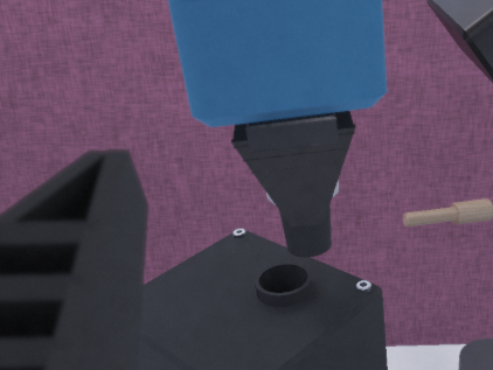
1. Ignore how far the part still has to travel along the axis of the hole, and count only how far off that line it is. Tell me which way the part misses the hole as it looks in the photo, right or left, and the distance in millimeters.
Right, 9.8 millimeters
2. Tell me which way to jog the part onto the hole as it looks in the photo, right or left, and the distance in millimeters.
Left, 9.8 millimeters
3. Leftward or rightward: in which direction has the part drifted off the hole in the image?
Rightward
